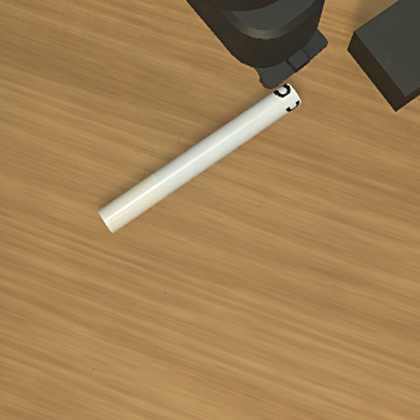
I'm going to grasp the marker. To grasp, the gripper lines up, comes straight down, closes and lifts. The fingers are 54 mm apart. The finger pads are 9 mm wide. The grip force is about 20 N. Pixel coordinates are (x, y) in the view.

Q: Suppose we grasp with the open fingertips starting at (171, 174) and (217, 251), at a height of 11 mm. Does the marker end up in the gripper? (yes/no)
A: no
